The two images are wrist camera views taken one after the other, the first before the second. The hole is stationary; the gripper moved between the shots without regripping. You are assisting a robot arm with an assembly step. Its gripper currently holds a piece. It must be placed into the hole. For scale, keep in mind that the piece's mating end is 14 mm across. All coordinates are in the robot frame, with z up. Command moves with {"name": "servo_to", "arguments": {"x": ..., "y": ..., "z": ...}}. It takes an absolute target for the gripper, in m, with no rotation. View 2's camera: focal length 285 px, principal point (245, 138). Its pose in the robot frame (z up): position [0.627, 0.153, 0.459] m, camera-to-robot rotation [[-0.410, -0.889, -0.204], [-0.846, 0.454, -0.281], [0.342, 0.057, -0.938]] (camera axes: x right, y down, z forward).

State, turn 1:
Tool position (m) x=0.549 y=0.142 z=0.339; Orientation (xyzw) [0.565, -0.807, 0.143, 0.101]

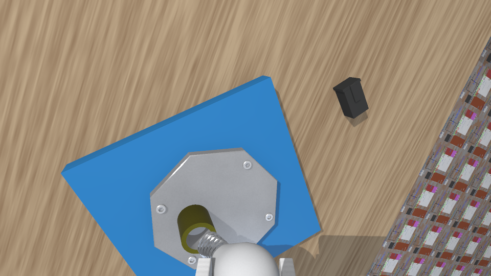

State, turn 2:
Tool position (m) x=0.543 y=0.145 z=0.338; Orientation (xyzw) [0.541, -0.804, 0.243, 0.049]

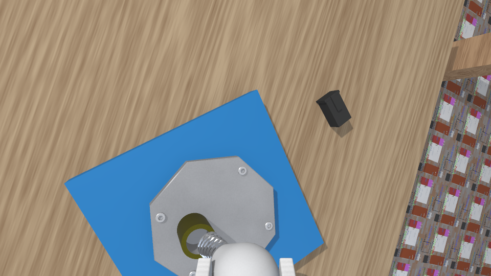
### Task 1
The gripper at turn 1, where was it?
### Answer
x=0.549 y=0.142 z=0.339
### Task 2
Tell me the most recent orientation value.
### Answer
[0.541, -0.804, 0.243, 0.049]
